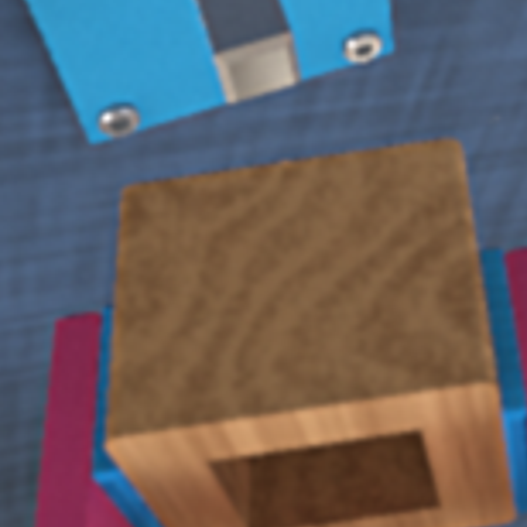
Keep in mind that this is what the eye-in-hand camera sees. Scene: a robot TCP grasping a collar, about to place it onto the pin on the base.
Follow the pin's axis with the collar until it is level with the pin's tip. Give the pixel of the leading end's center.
(268, 104)
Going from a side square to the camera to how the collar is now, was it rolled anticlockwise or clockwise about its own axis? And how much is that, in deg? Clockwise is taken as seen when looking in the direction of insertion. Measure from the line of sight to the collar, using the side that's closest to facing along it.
8 degrees anticlockwise
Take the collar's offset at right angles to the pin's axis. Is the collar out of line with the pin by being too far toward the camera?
No
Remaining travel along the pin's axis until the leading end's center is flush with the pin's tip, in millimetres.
16.6 mm
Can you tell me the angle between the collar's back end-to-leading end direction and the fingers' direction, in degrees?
0
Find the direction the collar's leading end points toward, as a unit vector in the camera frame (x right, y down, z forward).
[-0.12, -0.75, 0.65]
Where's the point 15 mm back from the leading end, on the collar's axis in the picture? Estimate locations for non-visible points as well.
(326, 408)
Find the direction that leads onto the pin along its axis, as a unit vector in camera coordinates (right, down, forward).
[-0.35, -0.73, 0.59]
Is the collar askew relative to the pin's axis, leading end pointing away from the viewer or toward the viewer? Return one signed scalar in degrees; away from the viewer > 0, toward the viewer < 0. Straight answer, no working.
3
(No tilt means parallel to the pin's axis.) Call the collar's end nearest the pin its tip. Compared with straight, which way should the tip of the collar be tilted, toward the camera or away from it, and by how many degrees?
Toward the camera, 3°
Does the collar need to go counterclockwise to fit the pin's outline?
No
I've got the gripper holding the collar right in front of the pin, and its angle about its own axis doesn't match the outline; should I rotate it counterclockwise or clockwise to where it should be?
Rotate it 3° clockwise.
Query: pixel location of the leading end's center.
(318, 247)
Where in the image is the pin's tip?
(261, 74)
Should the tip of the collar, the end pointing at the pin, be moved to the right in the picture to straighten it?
No
